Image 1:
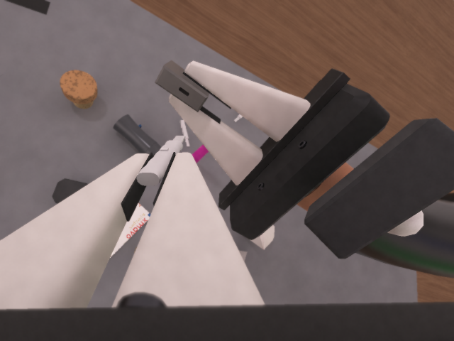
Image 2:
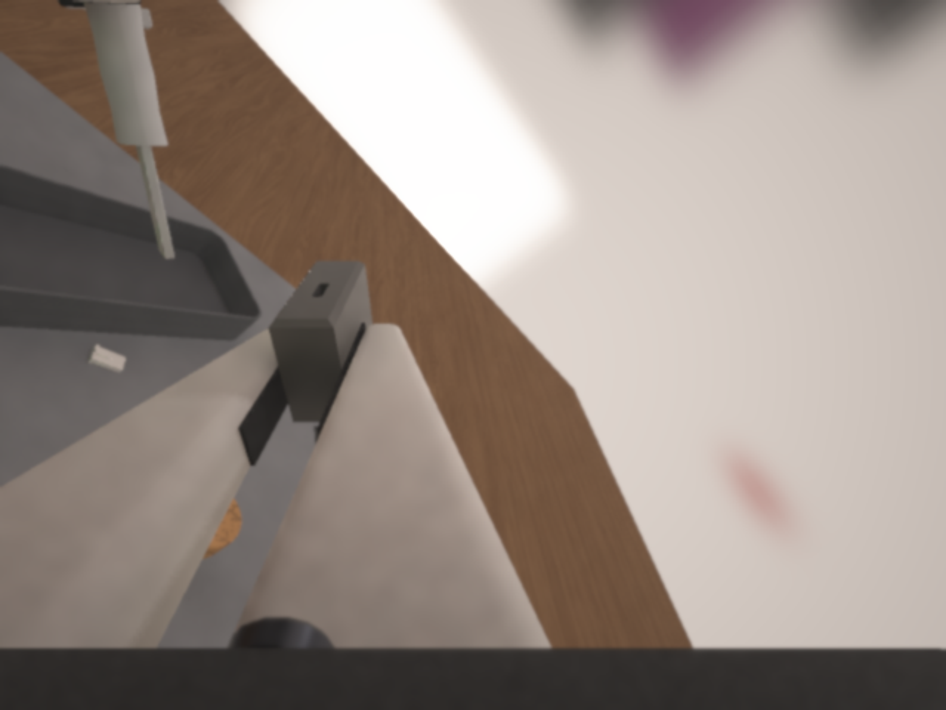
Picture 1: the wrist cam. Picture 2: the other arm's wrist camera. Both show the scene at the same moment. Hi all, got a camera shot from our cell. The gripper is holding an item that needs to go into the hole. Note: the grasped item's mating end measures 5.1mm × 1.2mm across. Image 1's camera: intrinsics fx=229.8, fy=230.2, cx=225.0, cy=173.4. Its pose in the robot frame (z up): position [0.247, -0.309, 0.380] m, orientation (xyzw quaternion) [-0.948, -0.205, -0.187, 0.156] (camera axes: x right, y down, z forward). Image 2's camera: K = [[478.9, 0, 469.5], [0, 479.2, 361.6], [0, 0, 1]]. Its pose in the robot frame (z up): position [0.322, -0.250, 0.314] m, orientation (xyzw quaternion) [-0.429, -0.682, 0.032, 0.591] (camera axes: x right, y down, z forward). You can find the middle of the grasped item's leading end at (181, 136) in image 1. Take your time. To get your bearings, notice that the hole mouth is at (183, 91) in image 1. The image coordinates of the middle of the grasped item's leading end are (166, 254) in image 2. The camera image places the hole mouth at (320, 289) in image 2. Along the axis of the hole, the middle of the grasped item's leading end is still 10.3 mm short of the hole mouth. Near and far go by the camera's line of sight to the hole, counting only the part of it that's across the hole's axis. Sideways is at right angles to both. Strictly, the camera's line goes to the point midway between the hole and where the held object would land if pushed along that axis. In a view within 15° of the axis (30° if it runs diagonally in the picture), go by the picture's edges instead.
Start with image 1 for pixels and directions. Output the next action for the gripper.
Tilt the item's tail end 6 deg to the right and 4 deg further from the camera, pivoting on its tip. Roll it 38 deg clockwise, as seen from its tail end. Move the item 8 mm to the left and 19 mm nearer to the camera. Then push it straight in.
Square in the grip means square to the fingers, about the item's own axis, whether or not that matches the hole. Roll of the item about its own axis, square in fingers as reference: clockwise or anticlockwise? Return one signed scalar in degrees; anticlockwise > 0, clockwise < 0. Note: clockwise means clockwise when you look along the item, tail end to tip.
0
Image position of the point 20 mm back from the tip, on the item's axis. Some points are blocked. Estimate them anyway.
(170, 149)
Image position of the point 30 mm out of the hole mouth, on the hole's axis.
(172, 109)
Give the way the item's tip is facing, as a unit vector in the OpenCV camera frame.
[0.05, -0.43, 0.90]
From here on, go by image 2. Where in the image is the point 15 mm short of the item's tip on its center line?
(141, 139)
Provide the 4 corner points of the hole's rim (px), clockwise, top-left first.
(319, 283), (330, 283), (321, 297), (310, 297)
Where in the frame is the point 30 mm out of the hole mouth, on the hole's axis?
(283, 92)
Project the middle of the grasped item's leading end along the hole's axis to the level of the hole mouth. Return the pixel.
(190, 318)
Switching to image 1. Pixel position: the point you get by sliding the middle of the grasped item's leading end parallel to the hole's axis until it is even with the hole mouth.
(183, 129)
